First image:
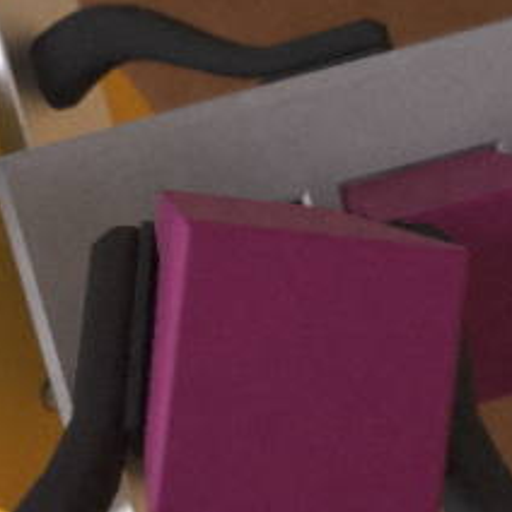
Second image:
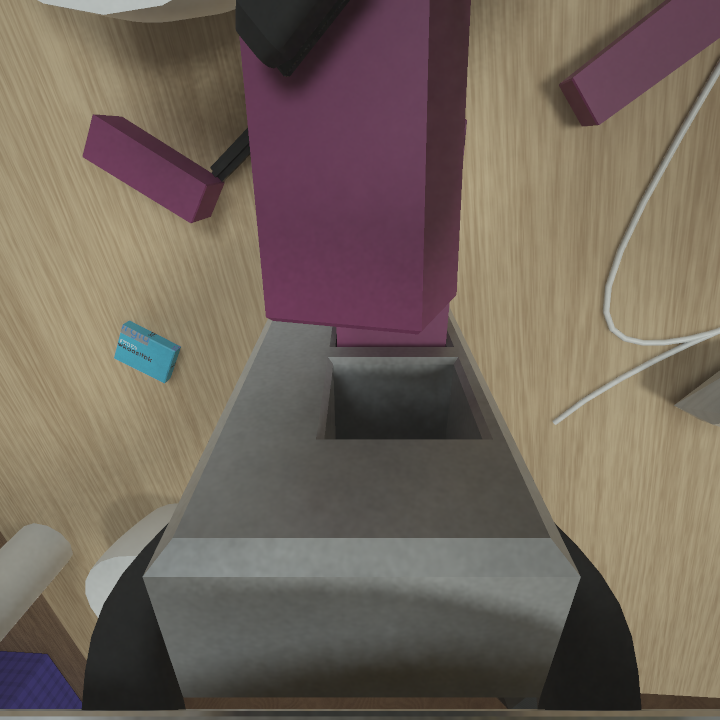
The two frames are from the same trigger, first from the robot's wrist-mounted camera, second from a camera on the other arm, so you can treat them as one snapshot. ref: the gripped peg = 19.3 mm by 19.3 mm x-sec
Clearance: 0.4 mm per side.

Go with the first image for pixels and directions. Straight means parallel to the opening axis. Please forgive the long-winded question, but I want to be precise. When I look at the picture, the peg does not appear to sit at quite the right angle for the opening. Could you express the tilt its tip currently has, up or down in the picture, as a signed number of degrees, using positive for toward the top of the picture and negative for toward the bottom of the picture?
-3°

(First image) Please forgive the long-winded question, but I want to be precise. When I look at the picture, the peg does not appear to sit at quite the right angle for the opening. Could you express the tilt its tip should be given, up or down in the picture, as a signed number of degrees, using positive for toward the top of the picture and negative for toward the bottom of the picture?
+3°

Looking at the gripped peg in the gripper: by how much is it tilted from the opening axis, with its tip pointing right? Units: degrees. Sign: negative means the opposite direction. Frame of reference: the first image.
-7

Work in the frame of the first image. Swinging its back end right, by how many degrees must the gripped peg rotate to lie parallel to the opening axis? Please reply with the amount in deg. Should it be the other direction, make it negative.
-7

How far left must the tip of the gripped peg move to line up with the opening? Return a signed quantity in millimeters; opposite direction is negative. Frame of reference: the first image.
-1.1

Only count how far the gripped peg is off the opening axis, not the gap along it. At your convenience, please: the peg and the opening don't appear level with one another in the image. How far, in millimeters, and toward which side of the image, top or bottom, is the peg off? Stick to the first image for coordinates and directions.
Toward the top, 4.1 mm

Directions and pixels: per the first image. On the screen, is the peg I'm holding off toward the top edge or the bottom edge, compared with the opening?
top

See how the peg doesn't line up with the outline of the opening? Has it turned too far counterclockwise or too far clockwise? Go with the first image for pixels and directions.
clockwise

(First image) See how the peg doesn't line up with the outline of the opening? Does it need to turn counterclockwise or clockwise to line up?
counterclockwise

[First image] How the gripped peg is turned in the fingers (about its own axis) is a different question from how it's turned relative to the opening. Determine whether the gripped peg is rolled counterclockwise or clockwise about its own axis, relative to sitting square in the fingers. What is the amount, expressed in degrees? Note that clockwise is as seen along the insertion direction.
Clockwise, 7°
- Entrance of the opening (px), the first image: x=247, y=294
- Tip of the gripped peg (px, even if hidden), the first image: x=235, y=280
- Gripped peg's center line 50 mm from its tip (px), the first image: x=302, y=367
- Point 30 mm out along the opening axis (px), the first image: x=240, y=352
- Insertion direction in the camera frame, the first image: [0.00, -0.07, 1.00]
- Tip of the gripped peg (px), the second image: x=369, y=309
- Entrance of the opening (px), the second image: x=397, y=391
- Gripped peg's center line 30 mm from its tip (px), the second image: x=365, y=44
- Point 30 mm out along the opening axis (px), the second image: x=407, y=170
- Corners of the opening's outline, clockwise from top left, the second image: x=333, y=359, x=454, y=359, x=483, y=434, x=323, y=434
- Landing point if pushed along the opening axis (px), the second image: x=368, y=391
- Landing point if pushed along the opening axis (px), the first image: x=238, y=262
